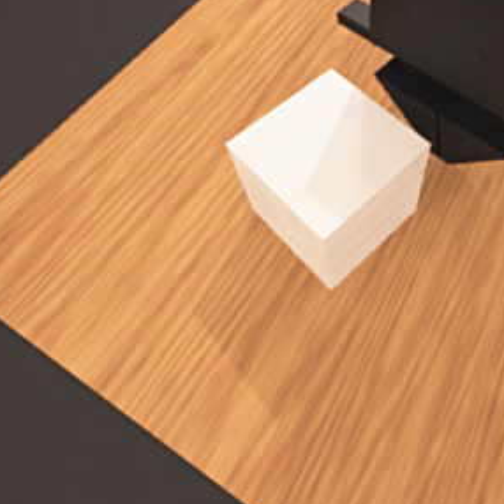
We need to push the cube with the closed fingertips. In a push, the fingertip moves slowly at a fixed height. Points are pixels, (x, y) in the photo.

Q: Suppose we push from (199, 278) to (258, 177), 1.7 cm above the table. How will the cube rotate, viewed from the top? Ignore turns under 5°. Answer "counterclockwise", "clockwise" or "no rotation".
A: clockwise
